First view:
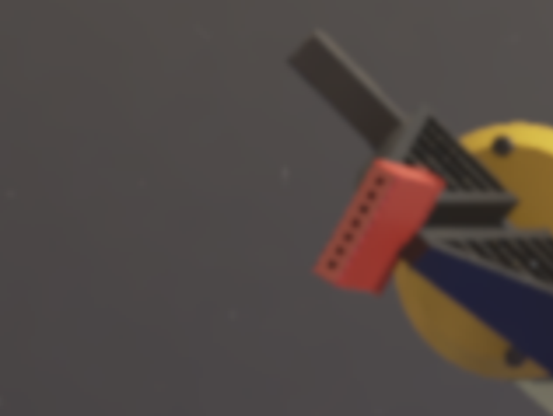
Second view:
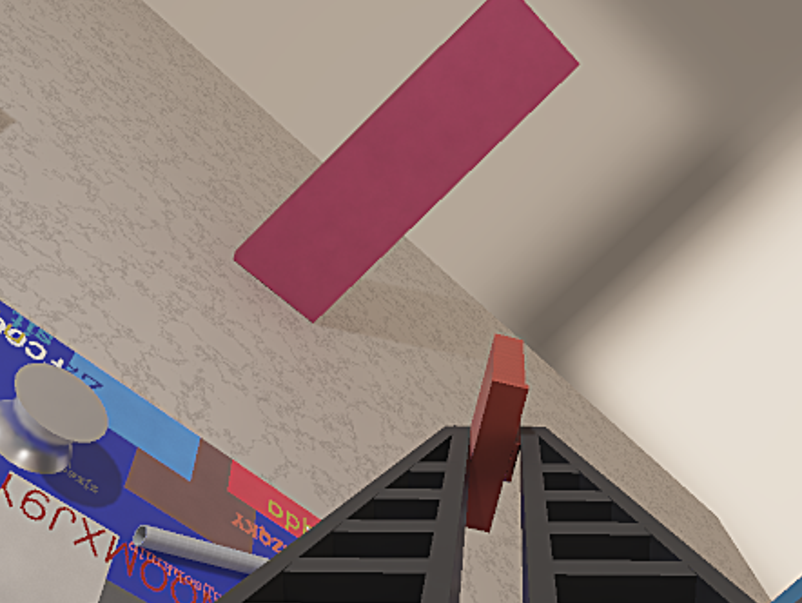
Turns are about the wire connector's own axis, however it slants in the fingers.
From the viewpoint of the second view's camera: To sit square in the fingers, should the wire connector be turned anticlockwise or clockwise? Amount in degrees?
anticlockwise, 13°

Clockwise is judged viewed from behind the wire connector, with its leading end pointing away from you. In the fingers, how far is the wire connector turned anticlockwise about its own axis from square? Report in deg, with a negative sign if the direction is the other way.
-13

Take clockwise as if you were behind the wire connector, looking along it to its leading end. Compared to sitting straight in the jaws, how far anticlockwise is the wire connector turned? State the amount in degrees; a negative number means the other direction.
-13

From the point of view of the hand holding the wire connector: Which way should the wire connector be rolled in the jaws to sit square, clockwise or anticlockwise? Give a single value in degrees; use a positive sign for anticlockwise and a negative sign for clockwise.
13

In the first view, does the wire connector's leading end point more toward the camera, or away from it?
toward
